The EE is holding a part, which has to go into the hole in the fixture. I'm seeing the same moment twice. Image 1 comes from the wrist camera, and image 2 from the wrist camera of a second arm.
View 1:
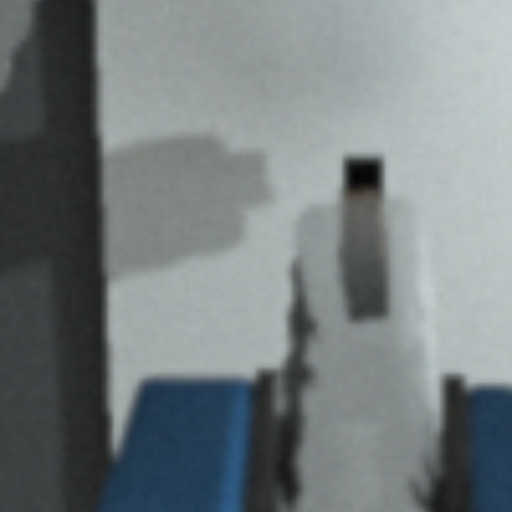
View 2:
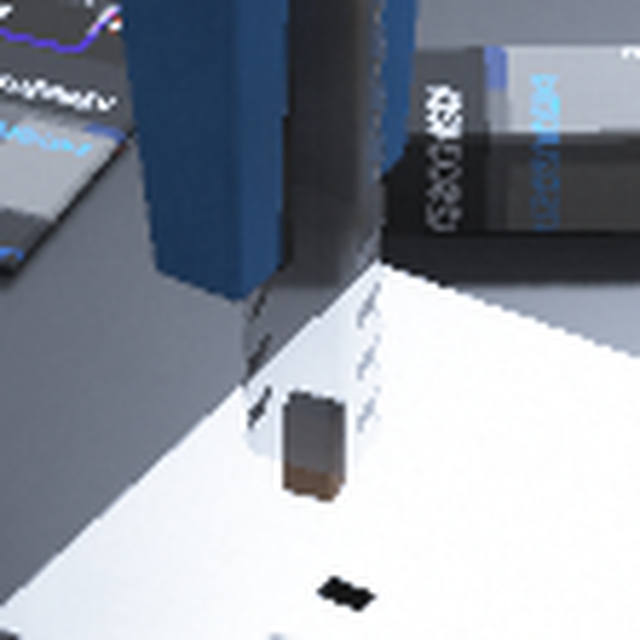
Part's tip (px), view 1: [366, 217]
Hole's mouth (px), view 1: [362, 185]
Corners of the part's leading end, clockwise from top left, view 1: [342, 191], [380, 187], [390, 242], [351, 246]
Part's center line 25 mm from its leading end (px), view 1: [359, 459]
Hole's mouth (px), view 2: [346, 594]
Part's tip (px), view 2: [314, 489]
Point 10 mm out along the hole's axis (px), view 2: [346, 501]
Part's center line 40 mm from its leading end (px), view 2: [308, 68]
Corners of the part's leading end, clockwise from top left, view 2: [296, 473], [345, 487], [332, 506], [283, 492]
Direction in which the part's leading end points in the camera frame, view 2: [0.03, 0.70, 0.72]
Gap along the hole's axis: 9.7 mm
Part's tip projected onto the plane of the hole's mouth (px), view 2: [315, 579]
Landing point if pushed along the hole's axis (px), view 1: [367, 146]
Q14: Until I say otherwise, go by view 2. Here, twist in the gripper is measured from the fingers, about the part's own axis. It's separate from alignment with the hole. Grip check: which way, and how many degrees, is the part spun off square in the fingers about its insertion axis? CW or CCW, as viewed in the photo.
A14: CCW 10°
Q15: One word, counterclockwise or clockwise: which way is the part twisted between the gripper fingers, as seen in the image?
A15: counterclockwise
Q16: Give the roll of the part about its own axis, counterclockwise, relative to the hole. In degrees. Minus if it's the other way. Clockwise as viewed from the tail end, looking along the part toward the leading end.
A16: 10
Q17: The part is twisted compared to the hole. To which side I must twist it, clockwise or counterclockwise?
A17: Clockwise
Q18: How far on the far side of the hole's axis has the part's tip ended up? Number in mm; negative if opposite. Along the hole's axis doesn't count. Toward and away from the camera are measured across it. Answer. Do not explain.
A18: 2.0
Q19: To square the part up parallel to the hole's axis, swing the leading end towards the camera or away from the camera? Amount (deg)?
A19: 0°
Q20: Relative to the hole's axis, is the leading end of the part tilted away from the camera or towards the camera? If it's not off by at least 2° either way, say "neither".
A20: neither
